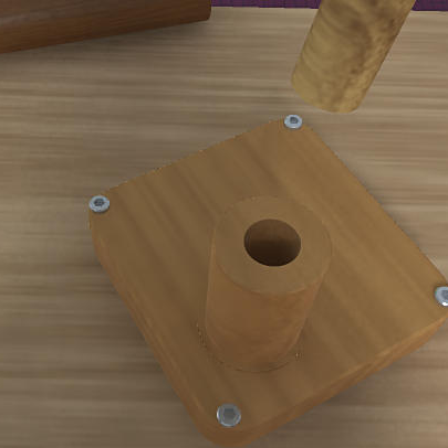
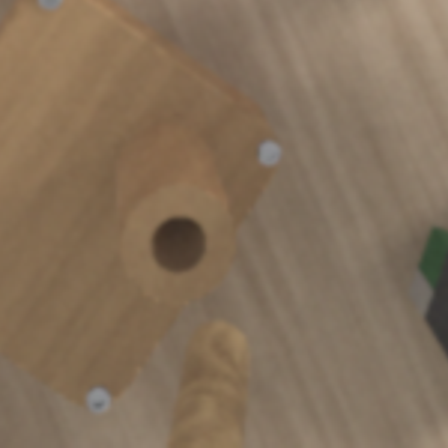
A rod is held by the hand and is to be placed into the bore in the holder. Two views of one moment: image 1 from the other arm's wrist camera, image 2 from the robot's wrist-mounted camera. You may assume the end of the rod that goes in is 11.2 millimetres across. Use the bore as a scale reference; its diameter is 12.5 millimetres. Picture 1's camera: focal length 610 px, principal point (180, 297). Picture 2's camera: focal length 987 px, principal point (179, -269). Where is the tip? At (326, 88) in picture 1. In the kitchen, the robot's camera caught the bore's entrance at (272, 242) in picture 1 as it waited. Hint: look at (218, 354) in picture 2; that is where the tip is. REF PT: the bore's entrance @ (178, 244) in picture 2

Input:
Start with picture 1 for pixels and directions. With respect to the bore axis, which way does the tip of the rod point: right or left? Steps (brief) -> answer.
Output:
Tip at (326, 88)
10 mm back along its center line: (355, 26)
If it were straight, that would be at (342, 30)
The difference has a component of 11.5 px right
At about 7.49 px/mm, that's 11.5 / 7.49 = 1.5 mm
Its rear end leans asin(1.5 / 10) = 9° that way, so its tip points left
Answer: left
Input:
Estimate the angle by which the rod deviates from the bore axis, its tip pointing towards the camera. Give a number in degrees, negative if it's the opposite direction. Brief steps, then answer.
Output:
If it were straight, the rod would be seen about 49° from end-on
It's seen about 60° from end-on
Its rear end leans 60 - 49 = 11° away from the camera, so its tip points towards the camera
Answer: 11
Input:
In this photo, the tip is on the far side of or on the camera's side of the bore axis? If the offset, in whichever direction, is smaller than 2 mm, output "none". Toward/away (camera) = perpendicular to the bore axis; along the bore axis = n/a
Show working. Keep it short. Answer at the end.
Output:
Picture 1: tip at (326, 88), bore at (272, 242)
Picture 2: tip at (218, 354), bore at (178, 244)
Let g be the gap along the axis, d the offset away from picture 1's camera, and s the offset to the right in picture 1
s ≈ 2.3 mm
In picture 1 it looks 24.0 mm out along the axis: 0.58 g + 0.82 d - 0.01 s = 24.0
In picture 2 it looks 3.1 mm across the axis (right is positive): -1.0 d + 0.05 s = 3.1
Solving: g = 45.6 mm, d = -3.0 mm
Answer: camera's side
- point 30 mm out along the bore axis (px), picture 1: (296, 145)
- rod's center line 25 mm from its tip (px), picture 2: (207, 431)
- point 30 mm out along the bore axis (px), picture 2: (193, 320)
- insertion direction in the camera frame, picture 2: [-0.09, 0.03, 1.00]
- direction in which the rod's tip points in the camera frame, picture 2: [0.10, 0.16, 0.98]
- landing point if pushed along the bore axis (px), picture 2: (190, 231)
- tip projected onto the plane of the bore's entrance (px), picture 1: (279, 255)
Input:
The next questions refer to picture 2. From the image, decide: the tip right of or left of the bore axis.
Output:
right
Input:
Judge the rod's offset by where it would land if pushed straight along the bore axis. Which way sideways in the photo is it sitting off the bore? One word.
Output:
right
